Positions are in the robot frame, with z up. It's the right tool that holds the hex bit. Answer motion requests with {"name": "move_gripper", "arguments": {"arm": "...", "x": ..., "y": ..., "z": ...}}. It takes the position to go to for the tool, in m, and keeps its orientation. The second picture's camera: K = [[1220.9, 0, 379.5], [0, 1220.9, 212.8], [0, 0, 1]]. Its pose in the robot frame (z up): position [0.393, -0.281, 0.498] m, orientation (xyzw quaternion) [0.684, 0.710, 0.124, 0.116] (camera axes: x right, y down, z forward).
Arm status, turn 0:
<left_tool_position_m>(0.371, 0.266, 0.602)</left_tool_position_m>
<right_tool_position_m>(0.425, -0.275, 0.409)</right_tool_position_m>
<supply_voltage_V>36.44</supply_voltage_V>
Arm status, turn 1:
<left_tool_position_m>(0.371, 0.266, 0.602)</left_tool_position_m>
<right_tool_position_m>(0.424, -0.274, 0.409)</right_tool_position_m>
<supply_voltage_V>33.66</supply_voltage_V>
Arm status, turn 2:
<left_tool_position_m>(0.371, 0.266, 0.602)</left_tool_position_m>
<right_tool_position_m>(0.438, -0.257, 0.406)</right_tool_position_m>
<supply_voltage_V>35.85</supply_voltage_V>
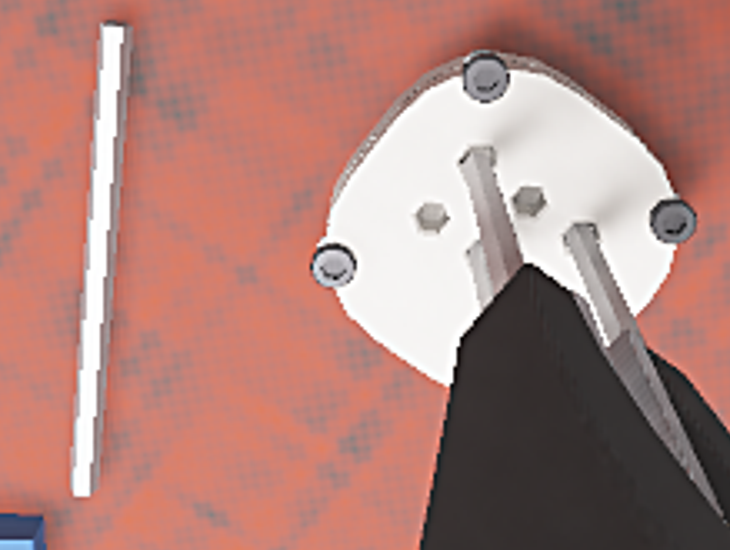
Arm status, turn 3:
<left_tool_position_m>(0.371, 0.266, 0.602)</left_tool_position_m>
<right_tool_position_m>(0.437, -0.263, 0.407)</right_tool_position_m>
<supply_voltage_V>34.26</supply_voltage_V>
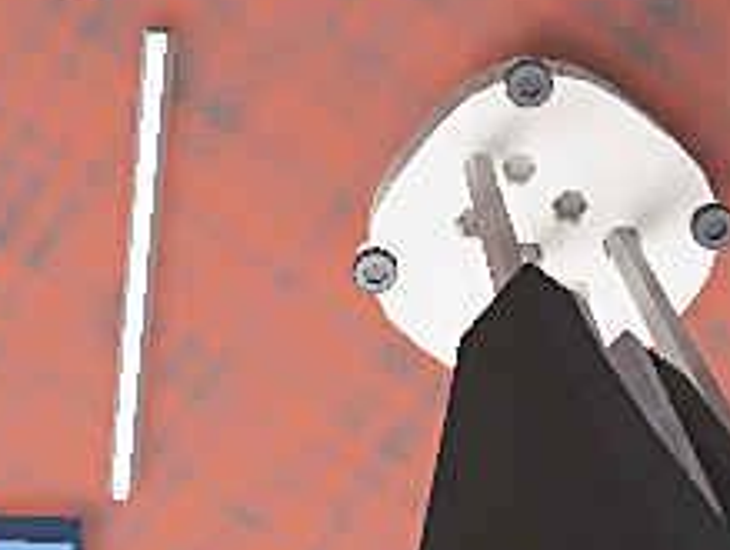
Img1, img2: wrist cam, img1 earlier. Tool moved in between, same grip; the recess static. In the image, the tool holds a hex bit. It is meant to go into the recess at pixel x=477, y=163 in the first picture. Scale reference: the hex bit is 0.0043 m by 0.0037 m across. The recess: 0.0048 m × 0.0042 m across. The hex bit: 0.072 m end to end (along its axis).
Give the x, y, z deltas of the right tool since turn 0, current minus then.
(0.012, 0.012, -0.002)
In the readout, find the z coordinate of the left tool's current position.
0.602
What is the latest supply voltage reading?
34.26 V
